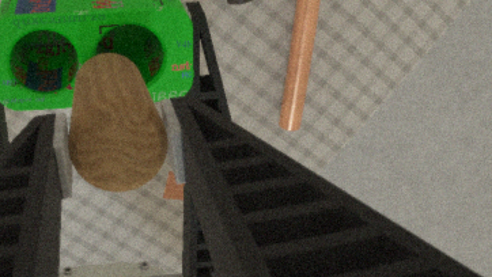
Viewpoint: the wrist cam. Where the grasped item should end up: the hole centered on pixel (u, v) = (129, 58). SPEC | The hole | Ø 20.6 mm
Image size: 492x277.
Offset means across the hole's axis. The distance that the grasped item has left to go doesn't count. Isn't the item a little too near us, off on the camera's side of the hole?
No
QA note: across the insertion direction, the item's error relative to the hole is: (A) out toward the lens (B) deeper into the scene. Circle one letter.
B
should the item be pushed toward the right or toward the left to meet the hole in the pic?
toward the right
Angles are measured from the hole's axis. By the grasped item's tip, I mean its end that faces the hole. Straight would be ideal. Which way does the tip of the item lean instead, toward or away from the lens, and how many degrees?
Away from the lens, 13°
